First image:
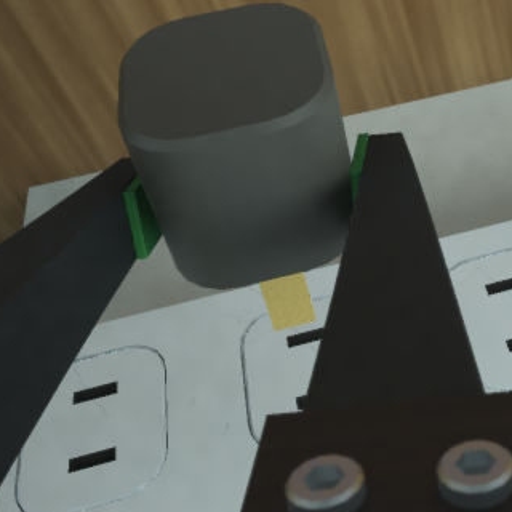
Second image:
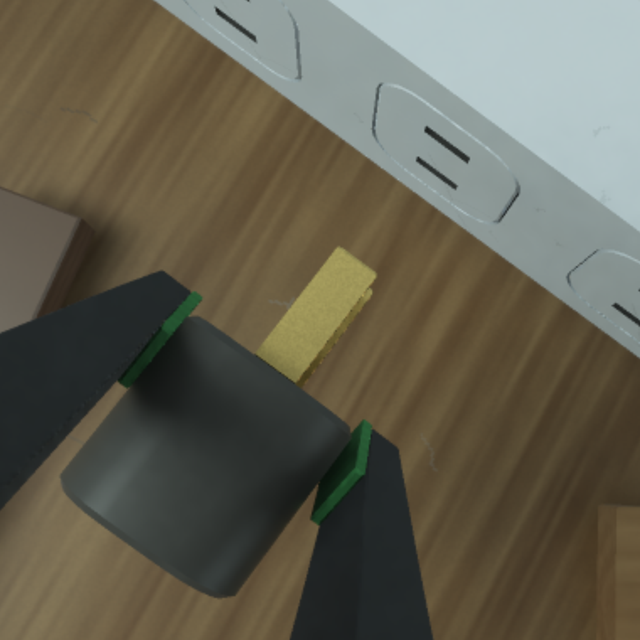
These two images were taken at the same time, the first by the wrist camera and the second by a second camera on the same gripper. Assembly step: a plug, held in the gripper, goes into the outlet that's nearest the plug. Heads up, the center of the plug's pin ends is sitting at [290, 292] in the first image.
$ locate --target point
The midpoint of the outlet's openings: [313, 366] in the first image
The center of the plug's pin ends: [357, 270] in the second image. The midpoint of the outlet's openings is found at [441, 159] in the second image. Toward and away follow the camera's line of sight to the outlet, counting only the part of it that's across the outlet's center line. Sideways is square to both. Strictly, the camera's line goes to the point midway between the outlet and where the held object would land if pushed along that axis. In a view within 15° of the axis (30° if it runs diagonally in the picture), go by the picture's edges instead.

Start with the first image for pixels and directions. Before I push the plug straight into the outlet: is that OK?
Yes. It's lined up and straight, so slide it straight in.

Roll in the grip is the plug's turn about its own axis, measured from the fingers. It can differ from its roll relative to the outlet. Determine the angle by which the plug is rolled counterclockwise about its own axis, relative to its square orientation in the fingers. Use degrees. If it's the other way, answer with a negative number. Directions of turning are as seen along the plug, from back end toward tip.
11
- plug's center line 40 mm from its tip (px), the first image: [230, 89]
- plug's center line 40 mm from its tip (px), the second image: [171, 512]
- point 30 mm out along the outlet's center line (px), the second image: [312, 328]
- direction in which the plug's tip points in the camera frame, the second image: [0.58, -0.80, 0.19]
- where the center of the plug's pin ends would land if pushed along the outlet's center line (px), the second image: [441, 159]
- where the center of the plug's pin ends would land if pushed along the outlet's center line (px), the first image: [313, 366]
